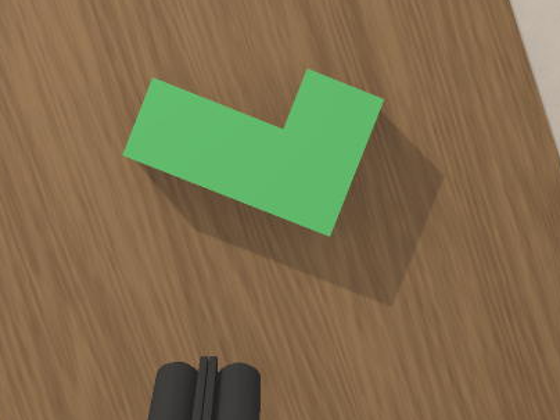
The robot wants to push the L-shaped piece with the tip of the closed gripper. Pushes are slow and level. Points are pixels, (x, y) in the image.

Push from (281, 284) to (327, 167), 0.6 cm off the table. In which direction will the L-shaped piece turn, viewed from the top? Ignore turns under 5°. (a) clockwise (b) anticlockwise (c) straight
b
